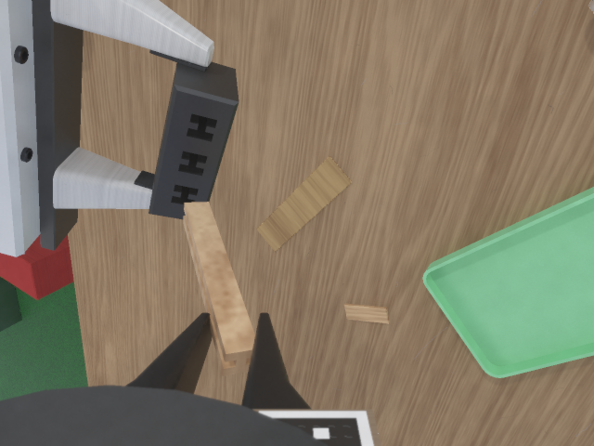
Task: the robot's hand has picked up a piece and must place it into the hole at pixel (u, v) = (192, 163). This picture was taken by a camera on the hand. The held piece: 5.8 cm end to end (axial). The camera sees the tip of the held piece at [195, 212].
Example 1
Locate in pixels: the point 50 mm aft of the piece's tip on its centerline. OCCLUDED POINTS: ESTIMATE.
[232, 333]
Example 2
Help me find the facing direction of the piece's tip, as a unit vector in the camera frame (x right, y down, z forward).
[-0.34, -0.58, 0.74]
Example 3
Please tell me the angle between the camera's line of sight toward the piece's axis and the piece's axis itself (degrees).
36°
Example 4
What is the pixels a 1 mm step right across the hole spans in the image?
3.2
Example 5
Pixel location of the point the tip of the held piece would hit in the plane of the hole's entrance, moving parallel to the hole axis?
[196, 188]
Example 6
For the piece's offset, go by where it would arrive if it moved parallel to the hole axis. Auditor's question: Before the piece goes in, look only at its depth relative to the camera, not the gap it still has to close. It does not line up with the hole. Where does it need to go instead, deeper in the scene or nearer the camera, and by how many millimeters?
Nearer the camera, 10 mm
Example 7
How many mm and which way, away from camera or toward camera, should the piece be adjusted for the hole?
10 mm toward the camera.
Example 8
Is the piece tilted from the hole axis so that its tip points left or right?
left
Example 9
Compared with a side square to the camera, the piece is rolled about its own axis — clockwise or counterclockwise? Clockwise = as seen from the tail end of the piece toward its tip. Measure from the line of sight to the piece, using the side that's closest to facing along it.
clockwise
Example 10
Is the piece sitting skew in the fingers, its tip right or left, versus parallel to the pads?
left
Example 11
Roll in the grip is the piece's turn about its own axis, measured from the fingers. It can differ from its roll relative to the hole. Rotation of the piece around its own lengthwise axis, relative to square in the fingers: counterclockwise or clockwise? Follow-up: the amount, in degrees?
clockwise, 11°
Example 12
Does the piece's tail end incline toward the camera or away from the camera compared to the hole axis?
toward
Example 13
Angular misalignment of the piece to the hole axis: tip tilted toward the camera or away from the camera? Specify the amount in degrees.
away, 5°
